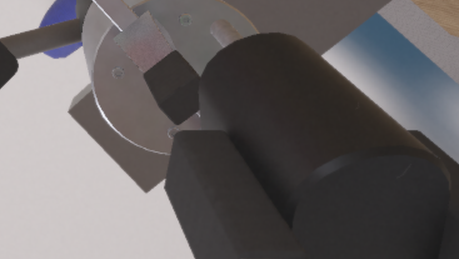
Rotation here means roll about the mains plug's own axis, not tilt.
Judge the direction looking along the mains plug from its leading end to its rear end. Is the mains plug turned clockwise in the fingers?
yes
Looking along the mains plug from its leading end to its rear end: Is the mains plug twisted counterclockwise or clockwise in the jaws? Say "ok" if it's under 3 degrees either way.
clockwise
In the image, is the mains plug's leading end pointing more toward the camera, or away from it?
away
